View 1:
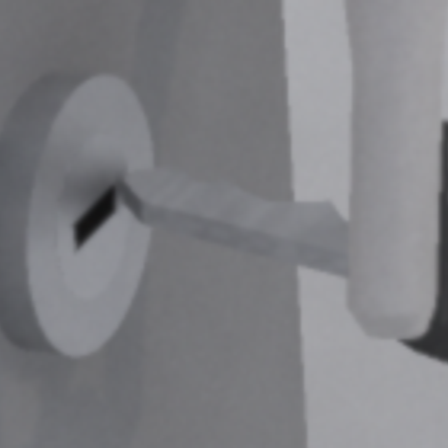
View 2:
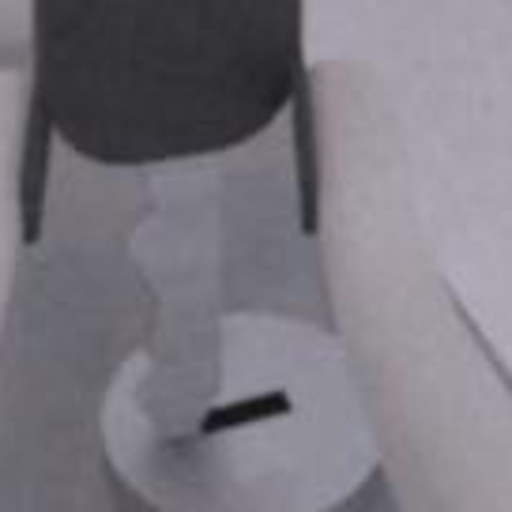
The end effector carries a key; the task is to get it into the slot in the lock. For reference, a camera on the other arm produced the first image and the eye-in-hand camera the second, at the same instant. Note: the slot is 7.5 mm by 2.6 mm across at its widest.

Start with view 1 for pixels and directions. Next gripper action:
Tilt the key's tail end 8 degrees toward the top of the picture, pivoting on its tip. Move the key 2.7 mm toward the bottom of the picture and 4.9 mm nearer to the camera. Then push it straight in.
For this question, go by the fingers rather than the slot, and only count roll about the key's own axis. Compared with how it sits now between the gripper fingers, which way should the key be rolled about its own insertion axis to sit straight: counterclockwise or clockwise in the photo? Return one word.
clockwise
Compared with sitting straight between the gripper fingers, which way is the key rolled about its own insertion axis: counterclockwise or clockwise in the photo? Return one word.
counterclockwise
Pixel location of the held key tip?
(129, 185)
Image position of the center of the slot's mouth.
(94, 217)
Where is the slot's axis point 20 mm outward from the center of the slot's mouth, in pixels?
(345, 243)
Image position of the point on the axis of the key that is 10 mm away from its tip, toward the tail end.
(244, 214)
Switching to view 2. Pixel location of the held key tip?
(175, 428)
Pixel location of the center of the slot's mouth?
(244, 412)
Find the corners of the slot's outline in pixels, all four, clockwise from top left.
(193, 413), (283, 388), (295, 411), (204, 437)
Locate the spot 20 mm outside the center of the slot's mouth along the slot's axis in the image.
(237, 190)
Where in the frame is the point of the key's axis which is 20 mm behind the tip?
(171, 182)
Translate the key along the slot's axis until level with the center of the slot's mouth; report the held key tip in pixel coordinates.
(175, 432)
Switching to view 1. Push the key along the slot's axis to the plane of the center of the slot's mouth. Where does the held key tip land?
(125, 185)
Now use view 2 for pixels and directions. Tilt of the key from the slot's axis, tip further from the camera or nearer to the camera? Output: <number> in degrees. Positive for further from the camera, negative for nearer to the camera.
-8
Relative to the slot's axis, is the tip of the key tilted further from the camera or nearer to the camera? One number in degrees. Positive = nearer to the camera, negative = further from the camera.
8
